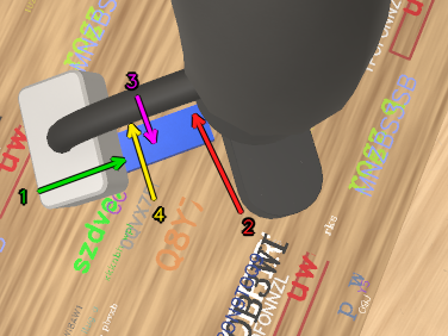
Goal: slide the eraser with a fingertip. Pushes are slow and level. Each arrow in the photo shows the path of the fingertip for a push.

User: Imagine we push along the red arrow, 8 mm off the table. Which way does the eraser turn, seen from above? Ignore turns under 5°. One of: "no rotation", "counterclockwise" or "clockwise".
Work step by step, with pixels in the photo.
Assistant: The push goes from (240, 211) to (194, 115).
In the photo, it goes mostly up.
The center of mass is at (161, 138).
The push's line passes right of the center of mass.
Pushing up, right of the center of mass, turns it counterclockwise.
Answer: counterclockwise
